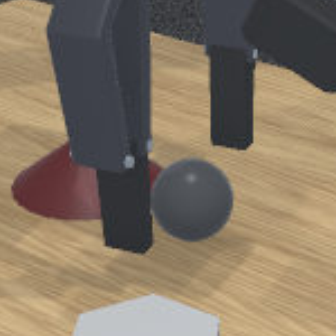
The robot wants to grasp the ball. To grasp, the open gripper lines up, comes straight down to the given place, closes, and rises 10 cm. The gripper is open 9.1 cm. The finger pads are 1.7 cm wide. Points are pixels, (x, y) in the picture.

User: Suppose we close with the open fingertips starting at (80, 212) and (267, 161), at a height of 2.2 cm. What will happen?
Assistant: It's held firmly, and lifts cleanly.
